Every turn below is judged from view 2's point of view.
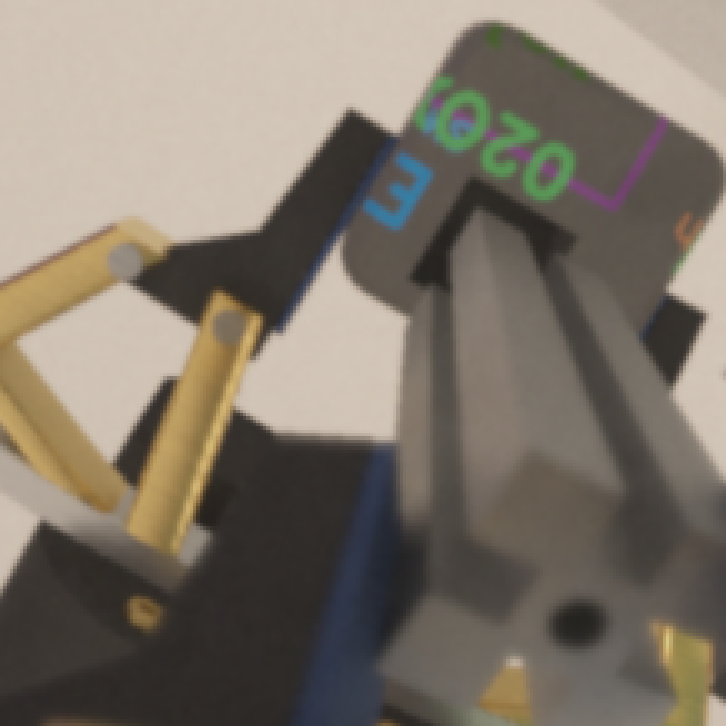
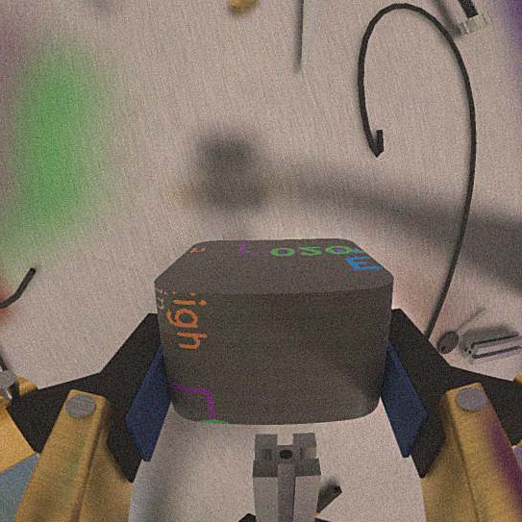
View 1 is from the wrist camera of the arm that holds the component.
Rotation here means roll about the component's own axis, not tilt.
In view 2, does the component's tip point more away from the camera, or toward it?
toward
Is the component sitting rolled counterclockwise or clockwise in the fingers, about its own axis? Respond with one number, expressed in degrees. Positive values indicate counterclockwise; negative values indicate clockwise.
31
